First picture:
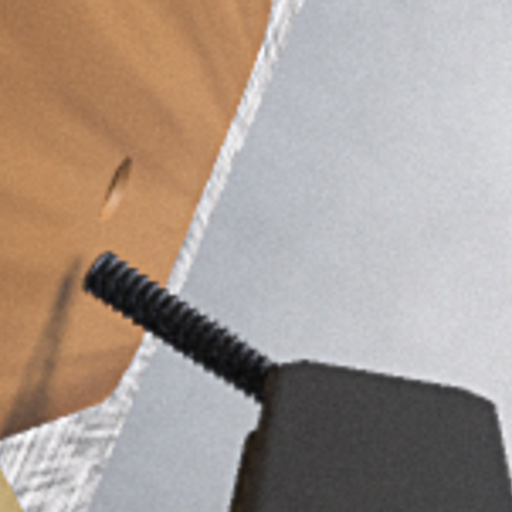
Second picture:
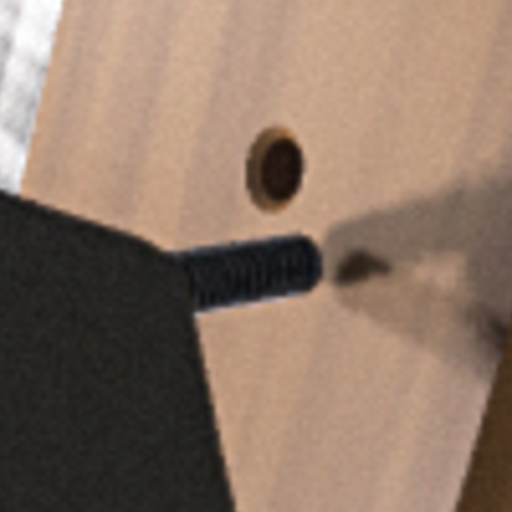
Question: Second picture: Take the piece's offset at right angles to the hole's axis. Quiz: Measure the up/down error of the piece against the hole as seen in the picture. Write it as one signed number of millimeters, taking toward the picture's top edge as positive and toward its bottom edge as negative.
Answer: -5.9 mm
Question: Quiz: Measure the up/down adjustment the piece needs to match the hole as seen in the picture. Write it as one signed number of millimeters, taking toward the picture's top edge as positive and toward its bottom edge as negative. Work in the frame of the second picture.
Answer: +5.9 mm
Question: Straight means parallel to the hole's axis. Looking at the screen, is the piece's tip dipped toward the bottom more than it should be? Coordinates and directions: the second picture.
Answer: No
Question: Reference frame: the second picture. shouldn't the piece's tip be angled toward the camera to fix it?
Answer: yes
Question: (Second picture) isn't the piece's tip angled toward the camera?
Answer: no
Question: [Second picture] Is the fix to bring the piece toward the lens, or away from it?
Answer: Away from the lens, 5.4 mm.
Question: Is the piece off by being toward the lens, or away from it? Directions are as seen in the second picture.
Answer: Toward the lens, 5.4 mm.
